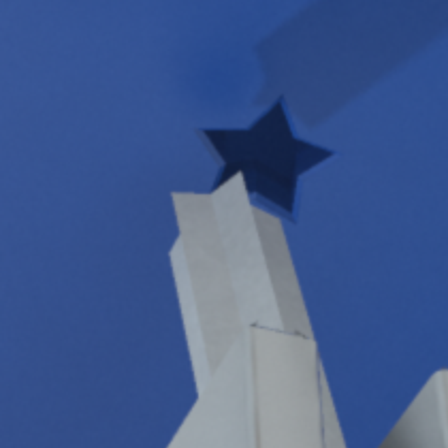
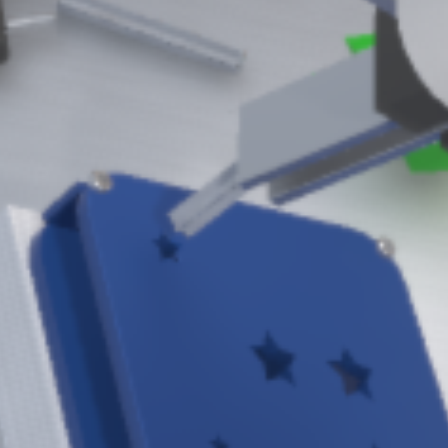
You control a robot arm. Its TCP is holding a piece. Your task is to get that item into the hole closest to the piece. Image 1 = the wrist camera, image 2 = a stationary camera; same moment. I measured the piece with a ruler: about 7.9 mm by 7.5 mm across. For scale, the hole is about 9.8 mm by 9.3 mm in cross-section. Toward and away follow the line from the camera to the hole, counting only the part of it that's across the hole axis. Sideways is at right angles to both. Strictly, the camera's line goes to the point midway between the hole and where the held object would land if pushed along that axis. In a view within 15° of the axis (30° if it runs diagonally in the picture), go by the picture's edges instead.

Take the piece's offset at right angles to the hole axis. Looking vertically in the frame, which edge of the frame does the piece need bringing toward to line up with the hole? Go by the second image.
The bottom edge
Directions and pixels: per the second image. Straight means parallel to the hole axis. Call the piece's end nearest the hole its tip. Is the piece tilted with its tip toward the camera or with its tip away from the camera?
It's tilted 7° with its tip toward the camera.
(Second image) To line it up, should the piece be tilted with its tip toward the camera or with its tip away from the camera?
Tilt it 7° with its tip away from the camera.
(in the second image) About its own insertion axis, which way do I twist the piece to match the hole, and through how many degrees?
Counterclockwise, through 9 degrees.
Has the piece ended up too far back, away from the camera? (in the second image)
No
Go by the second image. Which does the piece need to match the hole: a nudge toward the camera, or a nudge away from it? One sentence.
It needs a nudge away from the camera.
